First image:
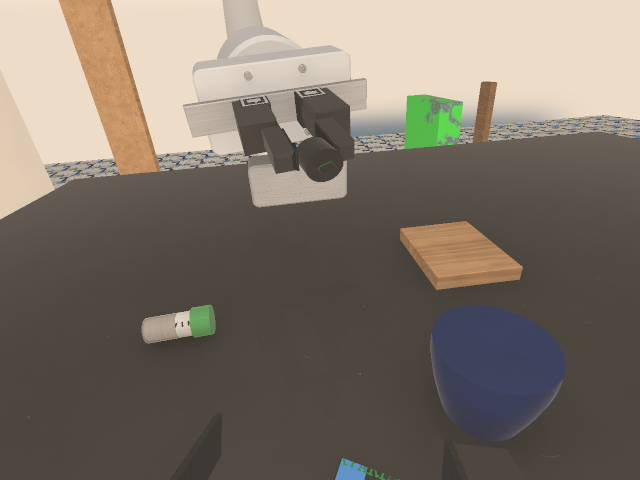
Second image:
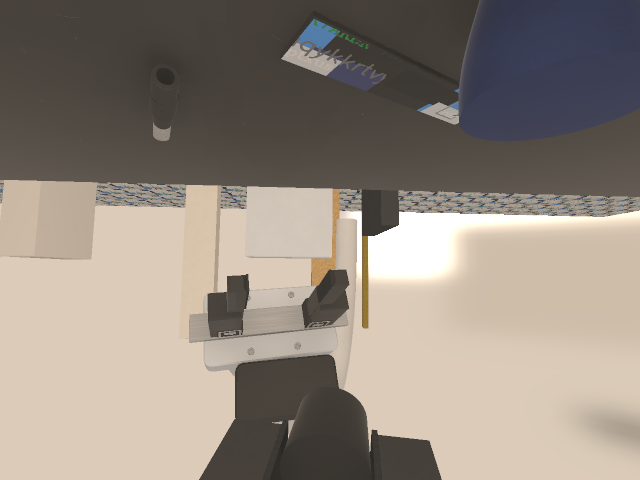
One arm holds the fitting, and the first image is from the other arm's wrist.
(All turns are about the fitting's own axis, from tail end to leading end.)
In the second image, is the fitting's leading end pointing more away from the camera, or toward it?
away
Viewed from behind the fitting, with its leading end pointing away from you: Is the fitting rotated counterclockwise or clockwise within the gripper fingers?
clockwise
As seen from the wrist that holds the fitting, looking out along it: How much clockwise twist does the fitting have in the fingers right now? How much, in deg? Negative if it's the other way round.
12
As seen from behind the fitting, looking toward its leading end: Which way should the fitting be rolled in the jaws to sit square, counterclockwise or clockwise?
counterclockwise
